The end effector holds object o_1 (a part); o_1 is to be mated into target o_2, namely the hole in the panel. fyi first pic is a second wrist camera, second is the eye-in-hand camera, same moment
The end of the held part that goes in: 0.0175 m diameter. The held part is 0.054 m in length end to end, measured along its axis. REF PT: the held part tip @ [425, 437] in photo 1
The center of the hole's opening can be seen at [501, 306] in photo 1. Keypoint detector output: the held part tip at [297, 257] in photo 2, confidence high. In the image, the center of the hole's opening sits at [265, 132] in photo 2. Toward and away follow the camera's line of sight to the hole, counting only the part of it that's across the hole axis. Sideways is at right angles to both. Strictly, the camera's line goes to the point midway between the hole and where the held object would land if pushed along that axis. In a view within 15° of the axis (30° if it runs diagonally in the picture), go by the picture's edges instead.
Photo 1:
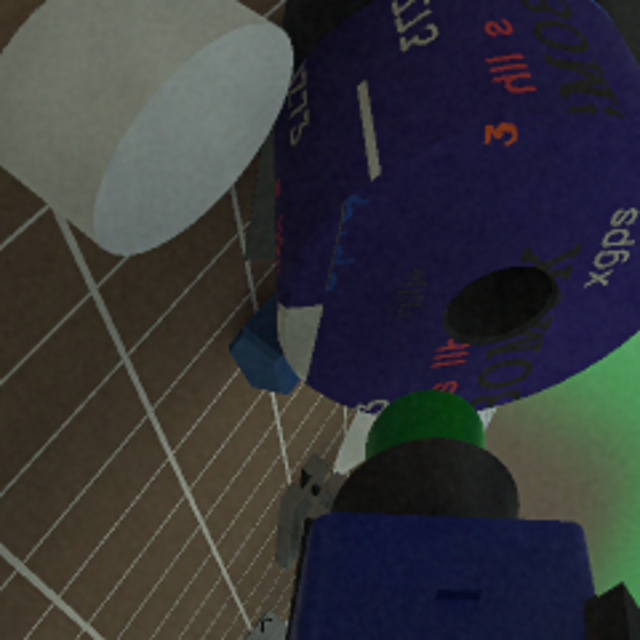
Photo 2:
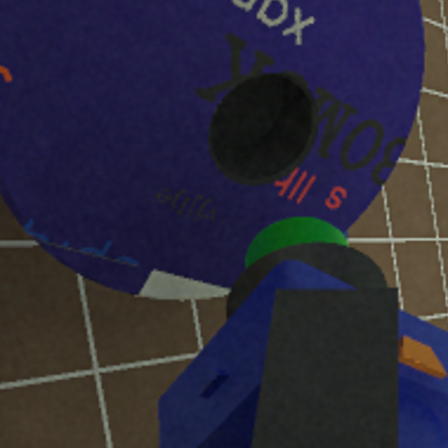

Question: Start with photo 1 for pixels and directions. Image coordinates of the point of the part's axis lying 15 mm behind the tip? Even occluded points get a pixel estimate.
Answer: [425, 542]
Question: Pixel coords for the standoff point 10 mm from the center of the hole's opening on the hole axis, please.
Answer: [517, 367]
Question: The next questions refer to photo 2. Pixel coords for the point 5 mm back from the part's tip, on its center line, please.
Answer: [302, 277]
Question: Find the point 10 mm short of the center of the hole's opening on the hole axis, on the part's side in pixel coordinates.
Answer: [294, 162]
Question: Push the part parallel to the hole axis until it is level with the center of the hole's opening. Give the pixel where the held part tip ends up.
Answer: [262, 214]
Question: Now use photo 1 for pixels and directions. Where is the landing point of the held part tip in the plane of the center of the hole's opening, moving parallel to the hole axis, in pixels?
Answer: [411, 349]
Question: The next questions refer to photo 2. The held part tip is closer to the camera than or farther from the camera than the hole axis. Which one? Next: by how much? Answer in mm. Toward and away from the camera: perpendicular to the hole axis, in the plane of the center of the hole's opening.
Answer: 12.6 mm farther
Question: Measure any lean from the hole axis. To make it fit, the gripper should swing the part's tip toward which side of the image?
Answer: Left
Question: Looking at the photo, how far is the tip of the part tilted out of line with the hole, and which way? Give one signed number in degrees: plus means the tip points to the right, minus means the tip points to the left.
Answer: 16.7°
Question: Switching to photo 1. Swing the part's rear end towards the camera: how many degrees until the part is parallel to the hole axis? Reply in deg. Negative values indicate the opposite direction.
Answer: -17.2
